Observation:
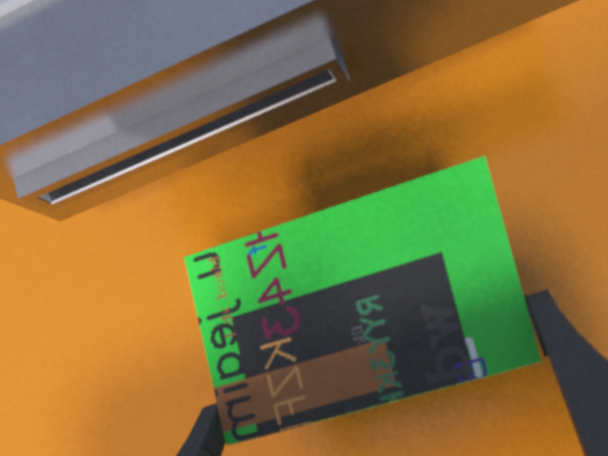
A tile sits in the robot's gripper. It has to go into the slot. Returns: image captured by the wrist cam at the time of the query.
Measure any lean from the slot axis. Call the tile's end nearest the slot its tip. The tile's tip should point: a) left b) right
a
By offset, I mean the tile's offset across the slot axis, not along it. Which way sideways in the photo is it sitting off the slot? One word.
right
